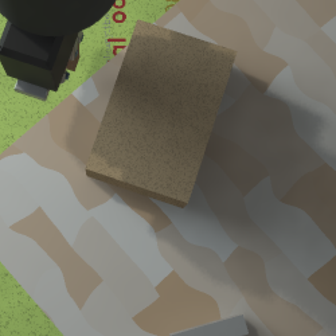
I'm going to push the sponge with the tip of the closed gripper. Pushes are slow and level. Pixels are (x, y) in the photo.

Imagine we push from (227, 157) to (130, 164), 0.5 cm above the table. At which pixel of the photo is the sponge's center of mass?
(160, 114)

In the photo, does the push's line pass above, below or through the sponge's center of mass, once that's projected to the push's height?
Below it

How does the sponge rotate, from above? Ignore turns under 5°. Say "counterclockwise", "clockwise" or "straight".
clockwise
